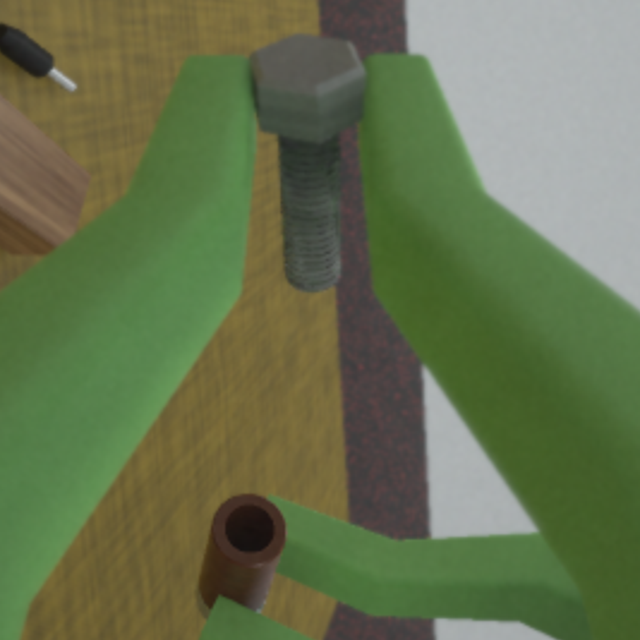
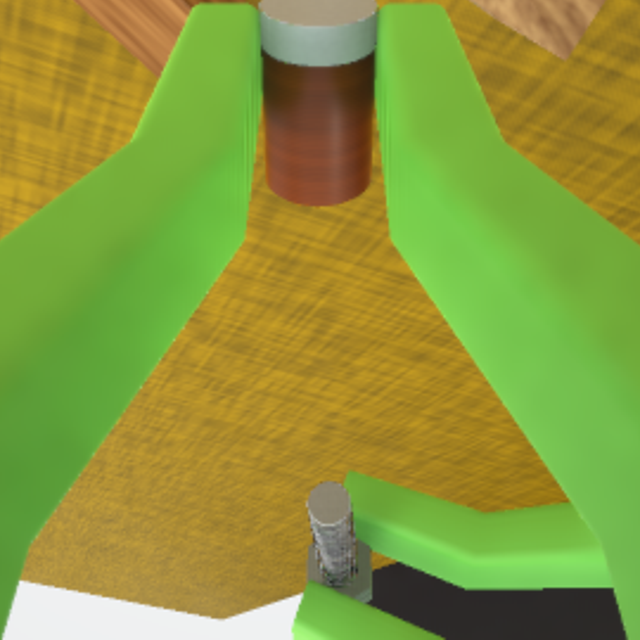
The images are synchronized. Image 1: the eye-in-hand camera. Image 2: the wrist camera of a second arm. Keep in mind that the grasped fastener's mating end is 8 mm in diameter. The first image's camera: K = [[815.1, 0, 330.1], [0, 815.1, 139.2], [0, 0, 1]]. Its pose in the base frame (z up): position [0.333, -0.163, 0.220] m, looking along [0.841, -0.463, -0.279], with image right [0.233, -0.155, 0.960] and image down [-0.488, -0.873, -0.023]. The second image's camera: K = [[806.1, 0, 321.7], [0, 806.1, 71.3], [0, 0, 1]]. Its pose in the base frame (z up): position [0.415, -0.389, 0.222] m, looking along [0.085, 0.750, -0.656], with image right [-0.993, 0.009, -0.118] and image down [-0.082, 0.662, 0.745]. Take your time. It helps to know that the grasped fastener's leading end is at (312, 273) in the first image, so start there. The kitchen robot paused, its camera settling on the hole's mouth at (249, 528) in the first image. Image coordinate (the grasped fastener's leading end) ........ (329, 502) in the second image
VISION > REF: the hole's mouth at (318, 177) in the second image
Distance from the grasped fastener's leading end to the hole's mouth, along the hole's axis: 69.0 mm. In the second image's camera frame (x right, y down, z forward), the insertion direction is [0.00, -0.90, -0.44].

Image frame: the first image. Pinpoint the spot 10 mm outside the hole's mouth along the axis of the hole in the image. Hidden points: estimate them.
(258, 499)
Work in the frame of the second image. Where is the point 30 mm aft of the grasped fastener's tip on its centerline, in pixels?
(339, 571)
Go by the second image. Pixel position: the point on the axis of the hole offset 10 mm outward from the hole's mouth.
(318, 236)
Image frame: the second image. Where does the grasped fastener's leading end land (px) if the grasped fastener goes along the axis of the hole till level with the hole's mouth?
(332, 172)
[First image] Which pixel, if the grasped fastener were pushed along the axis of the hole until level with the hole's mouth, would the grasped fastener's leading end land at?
(239, 533)
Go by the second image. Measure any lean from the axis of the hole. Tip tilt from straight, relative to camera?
11.8° toward the camera.
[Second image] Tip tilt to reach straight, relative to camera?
11.8° away from the camera.
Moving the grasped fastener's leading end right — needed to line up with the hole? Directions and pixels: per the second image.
no
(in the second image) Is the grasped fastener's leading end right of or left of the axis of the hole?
right
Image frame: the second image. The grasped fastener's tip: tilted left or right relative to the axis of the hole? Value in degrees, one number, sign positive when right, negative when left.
-4.4
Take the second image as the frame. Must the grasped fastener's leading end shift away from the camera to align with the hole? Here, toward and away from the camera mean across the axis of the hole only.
no
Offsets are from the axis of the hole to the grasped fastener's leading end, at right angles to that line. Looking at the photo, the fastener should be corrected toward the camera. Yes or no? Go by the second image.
Yes
